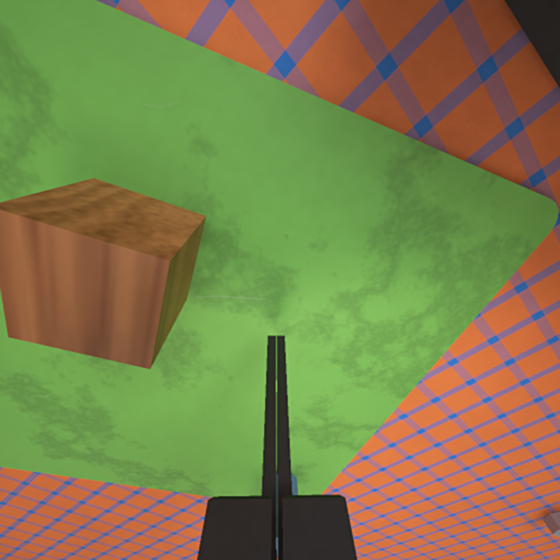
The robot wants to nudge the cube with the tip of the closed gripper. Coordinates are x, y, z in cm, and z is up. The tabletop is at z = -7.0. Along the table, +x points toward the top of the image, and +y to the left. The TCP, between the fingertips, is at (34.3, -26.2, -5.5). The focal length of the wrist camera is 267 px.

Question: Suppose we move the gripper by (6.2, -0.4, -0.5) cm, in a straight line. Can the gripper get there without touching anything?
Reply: Yes

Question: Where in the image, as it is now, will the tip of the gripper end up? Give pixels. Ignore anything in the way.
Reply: (288, 183)

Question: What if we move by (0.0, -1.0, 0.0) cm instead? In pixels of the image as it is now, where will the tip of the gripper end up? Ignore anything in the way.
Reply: (301, 342)
